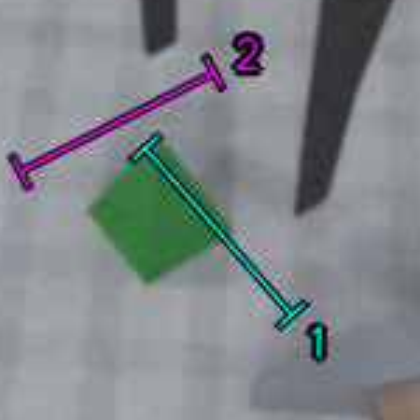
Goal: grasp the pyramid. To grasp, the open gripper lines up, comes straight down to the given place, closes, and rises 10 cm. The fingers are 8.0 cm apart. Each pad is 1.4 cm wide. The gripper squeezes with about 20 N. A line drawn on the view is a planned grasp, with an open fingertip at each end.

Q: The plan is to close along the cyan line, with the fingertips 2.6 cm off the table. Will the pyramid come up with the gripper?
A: Yes.
